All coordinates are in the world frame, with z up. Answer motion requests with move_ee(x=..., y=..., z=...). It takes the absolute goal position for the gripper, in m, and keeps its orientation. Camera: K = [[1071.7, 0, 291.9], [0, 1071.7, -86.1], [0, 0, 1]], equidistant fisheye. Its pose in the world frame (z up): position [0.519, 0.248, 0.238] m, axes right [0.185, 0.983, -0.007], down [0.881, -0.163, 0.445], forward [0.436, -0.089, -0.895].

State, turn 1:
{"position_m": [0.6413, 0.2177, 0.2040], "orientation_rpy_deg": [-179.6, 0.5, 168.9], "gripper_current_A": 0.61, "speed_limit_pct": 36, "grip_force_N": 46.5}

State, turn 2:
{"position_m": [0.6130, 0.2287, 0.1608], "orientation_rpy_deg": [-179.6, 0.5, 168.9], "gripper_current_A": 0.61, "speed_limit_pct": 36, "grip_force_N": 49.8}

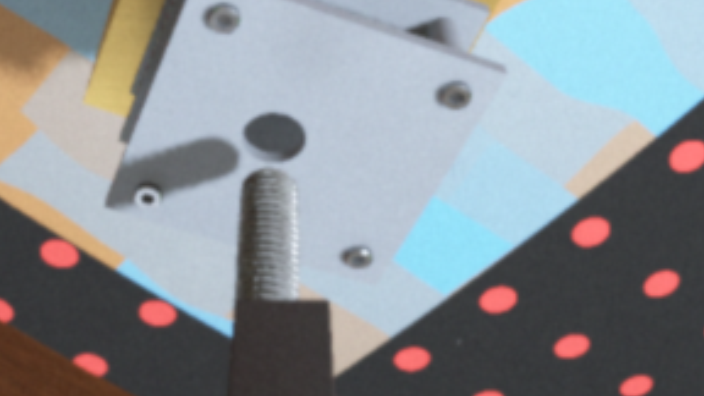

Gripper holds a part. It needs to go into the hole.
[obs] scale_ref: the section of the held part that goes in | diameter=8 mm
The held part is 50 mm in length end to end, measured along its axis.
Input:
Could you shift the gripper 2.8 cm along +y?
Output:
move_ee(x=0.6130, y=0.2567, z=0.1608)
